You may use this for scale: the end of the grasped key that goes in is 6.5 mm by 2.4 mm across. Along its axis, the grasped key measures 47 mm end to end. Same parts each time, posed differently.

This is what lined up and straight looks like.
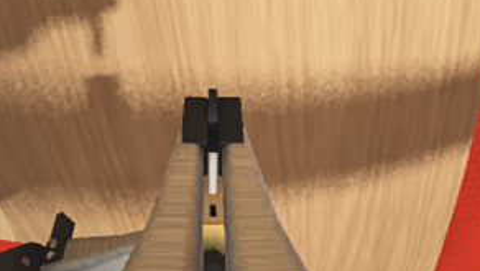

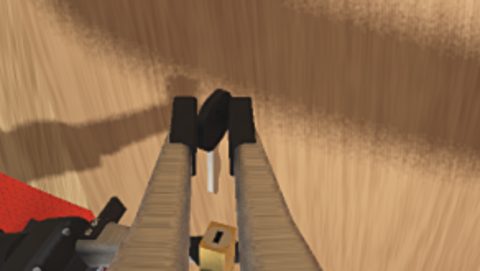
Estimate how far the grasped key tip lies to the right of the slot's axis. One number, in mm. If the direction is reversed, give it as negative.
-1.8
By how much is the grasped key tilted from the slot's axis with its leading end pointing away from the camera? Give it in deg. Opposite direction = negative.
-1.2
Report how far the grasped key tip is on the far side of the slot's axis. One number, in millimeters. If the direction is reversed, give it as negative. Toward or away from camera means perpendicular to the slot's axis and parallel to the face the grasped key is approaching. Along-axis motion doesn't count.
+1.3

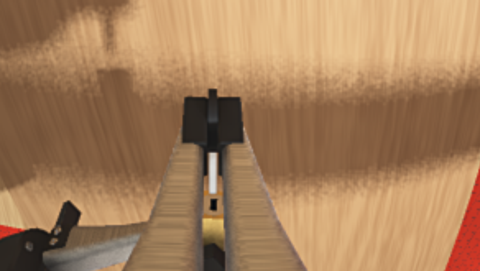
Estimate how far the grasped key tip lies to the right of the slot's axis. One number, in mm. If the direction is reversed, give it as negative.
-0.4
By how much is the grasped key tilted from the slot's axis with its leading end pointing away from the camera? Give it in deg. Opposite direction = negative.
+0.2
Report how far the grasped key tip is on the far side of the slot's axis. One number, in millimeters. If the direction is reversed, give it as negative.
-2.9

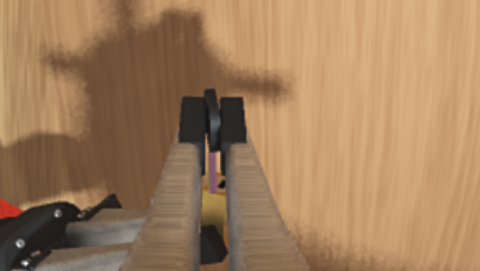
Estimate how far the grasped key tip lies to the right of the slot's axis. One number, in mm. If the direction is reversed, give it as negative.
-3.9
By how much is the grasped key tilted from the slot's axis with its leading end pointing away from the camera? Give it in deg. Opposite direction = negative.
+12.1
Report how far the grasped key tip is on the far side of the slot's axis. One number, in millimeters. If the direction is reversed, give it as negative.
-7.3

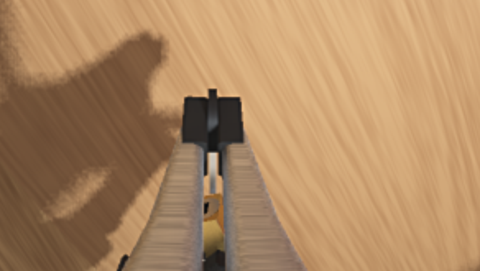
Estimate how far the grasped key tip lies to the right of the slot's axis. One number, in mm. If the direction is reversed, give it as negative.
+5.8
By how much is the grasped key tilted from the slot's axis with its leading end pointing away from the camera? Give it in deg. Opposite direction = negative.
+14.4
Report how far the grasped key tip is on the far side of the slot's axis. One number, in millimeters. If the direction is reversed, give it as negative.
+5.6

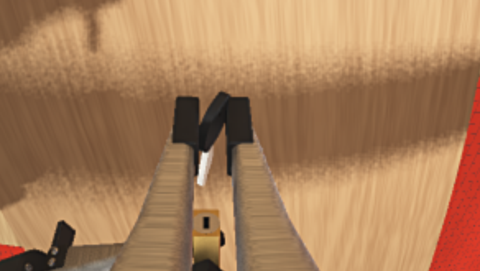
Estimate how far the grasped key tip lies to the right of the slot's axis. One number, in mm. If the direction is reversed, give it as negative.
-1.3
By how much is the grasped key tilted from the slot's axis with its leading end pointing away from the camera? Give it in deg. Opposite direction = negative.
+7.9
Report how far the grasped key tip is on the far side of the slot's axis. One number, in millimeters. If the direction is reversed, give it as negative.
+0.3

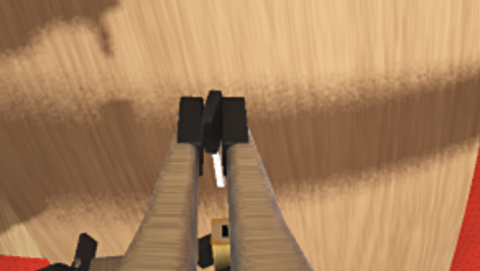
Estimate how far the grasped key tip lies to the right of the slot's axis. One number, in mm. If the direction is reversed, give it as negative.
+0.7
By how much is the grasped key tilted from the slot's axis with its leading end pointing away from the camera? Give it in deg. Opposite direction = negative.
+6.5
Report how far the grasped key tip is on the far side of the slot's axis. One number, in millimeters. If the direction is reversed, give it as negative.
+1.1

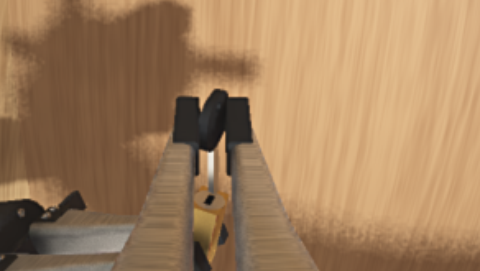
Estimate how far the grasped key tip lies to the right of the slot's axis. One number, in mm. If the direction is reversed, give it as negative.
+1.1
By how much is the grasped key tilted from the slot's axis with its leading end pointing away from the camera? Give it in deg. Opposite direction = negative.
+11.3
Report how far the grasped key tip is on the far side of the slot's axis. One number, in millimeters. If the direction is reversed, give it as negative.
+5.0
